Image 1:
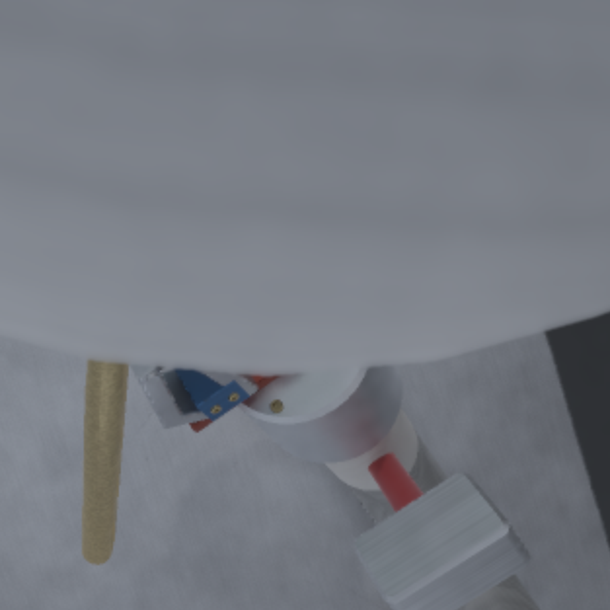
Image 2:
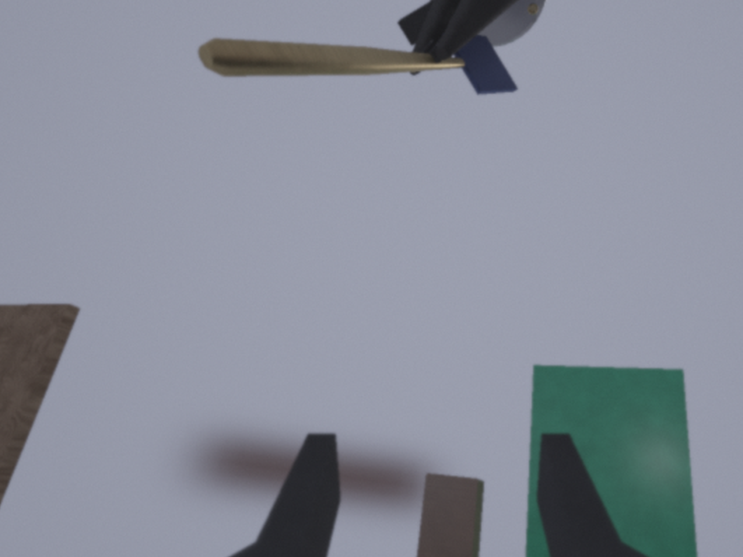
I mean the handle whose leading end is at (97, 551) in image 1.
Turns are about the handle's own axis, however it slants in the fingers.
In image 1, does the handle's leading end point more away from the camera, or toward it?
away
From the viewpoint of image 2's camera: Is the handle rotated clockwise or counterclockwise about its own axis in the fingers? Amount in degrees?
counterclockwise, 15 degrees
